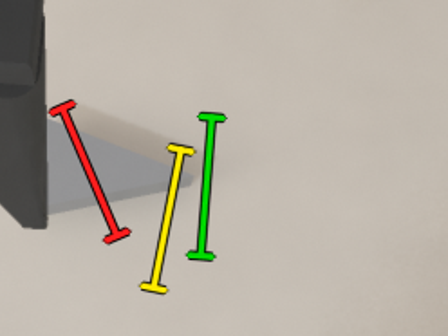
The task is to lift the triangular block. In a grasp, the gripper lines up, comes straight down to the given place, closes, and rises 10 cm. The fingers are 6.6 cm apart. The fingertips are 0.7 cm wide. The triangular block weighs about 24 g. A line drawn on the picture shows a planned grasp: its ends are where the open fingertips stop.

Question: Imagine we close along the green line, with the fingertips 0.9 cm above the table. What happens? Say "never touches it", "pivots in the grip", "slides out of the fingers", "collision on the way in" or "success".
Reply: never touches it
